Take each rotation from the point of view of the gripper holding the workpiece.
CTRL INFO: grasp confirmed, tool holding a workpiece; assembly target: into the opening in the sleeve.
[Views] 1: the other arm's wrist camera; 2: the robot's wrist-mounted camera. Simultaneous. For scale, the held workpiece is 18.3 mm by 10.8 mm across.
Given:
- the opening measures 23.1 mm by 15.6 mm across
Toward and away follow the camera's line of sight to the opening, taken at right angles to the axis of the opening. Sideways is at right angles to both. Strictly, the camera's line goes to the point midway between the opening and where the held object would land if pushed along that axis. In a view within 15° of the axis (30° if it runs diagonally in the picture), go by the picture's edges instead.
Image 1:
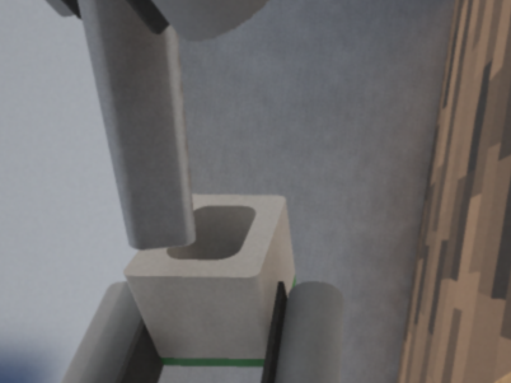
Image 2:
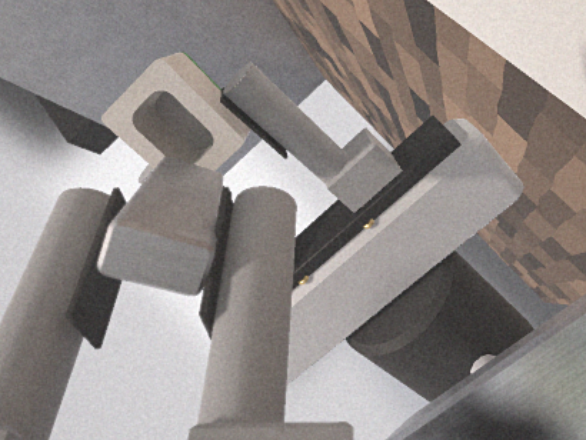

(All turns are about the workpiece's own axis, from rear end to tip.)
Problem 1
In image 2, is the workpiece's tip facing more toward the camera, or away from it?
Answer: Away
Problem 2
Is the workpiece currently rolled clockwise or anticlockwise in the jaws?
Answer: Clockwise
